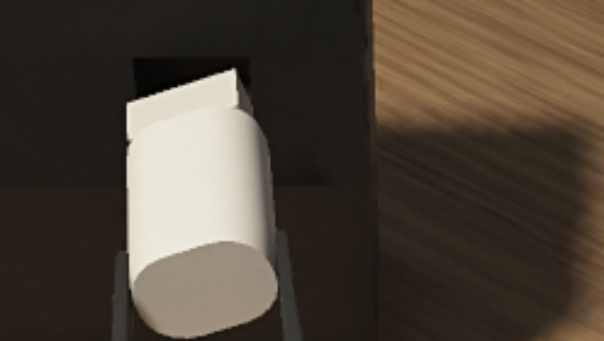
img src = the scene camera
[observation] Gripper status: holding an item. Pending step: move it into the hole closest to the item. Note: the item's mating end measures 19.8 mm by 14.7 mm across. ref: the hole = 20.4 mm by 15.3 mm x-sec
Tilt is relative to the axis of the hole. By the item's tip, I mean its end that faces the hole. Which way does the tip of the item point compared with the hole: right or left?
Left
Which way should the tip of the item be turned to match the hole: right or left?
Right
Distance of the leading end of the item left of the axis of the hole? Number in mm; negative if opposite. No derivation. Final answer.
-1.0
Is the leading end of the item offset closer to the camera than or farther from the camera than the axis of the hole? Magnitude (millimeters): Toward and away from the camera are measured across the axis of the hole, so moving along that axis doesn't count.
closer, 2.3 mm
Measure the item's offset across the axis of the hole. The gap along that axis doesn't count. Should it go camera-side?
No.
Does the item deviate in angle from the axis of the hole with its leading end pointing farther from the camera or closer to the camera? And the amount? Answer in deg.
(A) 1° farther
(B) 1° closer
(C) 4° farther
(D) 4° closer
C
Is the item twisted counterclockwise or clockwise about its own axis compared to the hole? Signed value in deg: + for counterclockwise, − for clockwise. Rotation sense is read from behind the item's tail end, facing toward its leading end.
+17
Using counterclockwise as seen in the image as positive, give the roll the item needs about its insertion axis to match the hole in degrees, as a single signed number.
-17
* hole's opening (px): (193, 91)
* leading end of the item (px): (196, 117)
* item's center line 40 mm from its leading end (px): (203, 267)
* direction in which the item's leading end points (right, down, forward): [-0.07, -0.65, 0.75]
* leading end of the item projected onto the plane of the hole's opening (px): (200, 81)
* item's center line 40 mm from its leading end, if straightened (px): (178, 278)
